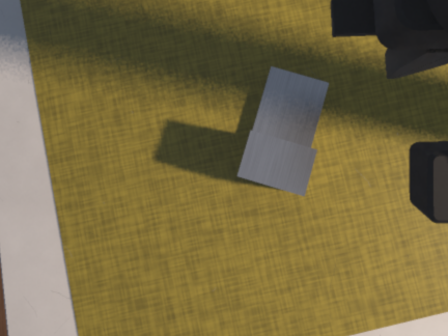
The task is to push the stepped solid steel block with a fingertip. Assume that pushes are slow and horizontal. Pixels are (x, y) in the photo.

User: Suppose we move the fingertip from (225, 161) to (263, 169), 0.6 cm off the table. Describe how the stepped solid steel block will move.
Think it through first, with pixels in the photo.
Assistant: In the photo, it goes mostly right.
The center of mass is at (279, 149).
The push's line passes below the center of mass.
Pushing right, below the center of mass, turns it counterclockwise.
Answer: It slides, and turns counterclockwise by about 25° (seen from above).
